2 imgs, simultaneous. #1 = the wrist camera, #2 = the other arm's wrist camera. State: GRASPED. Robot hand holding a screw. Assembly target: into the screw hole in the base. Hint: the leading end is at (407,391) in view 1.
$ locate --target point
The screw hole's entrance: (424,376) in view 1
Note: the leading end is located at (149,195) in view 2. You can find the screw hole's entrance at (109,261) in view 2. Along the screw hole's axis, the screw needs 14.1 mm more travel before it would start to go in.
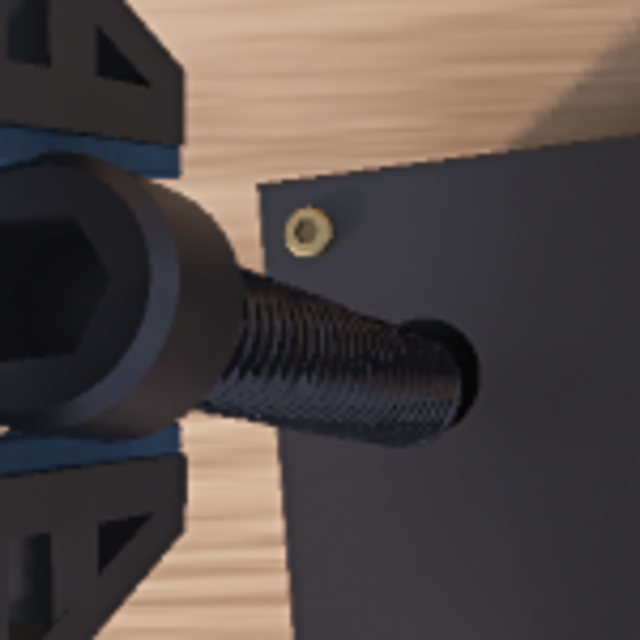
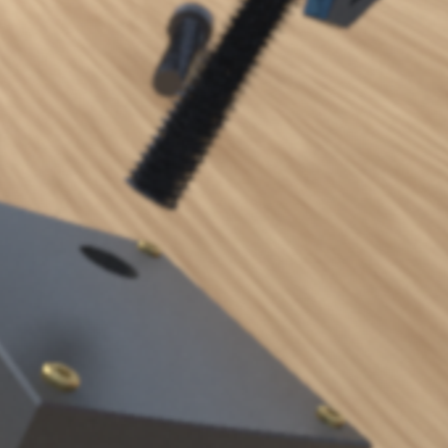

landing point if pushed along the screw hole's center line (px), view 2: (111,271)
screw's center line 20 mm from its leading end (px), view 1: (295,360)
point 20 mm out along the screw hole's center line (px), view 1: (325,368)
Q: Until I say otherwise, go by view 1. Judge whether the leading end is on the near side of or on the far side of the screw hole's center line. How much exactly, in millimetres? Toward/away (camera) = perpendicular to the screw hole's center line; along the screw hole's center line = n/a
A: near side, 4.6 mm
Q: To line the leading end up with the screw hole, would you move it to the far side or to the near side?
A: far side
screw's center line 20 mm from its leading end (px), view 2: (215,88)
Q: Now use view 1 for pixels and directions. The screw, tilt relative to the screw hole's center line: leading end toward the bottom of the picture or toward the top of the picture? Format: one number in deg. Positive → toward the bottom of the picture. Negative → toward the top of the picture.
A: 5
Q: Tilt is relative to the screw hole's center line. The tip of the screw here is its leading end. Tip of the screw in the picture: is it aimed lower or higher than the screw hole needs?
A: lower
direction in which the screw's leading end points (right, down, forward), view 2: [-0.52, 0.85, -0.02]
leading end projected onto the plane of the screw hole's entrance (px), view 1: (470,394)
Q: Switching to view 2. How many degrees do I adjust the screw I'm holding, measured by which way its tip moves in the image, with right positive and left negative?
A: 4°
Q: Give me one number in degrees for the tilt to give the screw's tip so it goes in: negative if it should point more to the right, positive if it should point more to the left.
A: -4°
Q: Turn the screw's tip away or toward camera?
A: away
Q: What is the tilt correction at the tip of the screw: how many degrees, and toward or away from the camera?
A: 3° away from the camera
